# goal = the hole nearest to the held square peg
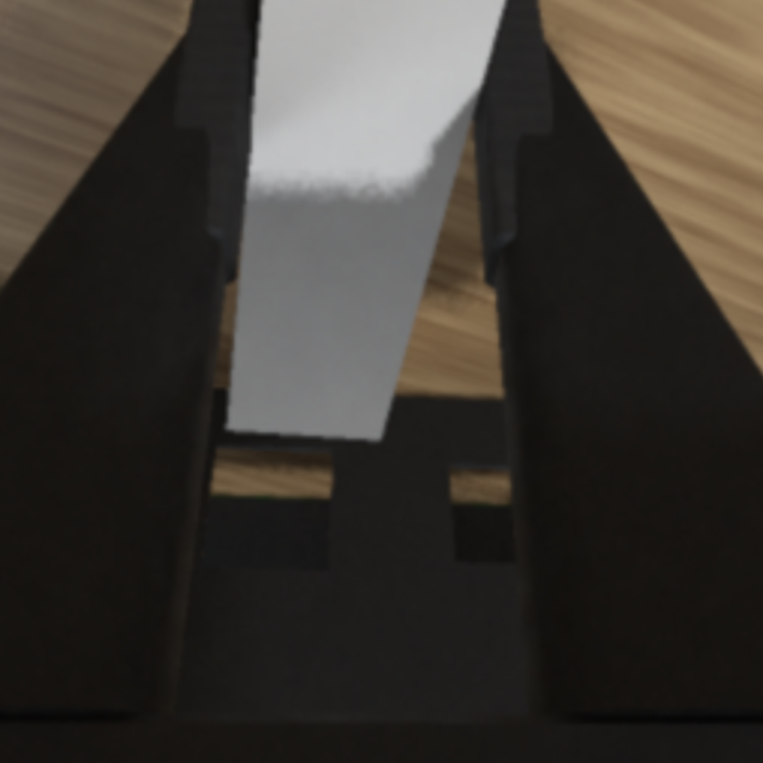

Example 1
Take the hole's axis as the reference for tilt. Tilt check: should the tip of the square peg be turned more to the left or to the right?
right
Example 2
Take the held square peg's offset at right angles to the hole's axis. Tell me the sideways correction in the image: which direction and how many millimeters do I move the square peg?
Left, 5.3 mm
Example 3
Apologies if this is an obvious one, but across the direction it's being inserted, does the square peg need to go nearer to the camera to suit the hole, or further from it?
further
